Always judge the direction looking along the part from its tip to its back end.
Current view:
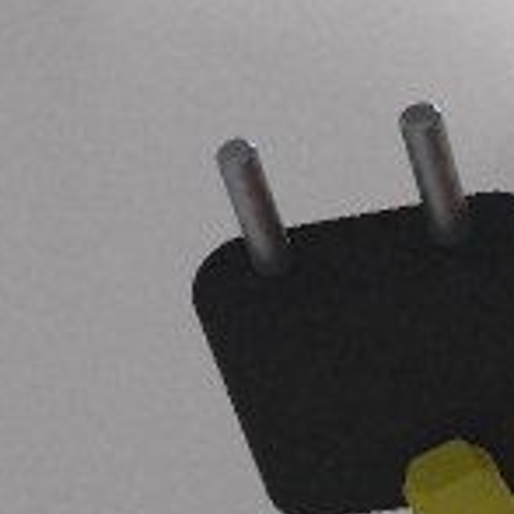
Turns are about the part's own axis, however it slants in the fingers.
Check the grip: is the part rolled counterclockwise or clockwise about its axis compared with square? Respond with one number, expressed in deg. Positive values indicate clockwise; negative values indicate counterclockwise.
18
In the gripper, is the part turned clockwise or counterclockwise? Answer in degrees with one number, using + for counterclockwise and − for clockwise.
-18
